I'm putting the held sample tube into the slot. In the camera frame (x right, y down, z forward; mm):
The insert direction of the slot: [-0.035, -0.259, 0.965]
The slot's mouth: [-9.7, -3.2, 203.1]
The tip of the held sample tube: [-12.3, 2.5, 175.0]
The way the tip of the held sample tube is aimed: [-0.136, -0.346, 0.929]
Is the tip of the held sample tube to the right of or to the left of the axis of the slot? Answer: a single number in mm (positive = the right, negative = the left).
-3.7
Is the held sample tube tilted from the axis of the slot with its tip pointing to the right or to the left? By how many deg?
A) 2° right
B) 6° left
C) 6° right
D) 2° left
B
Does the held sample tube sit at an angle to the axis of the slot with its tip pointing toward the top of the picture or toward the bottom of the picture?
up
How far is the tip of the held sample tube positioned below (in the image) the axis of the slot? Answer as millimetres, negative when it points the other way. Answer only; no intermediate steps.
-1.7
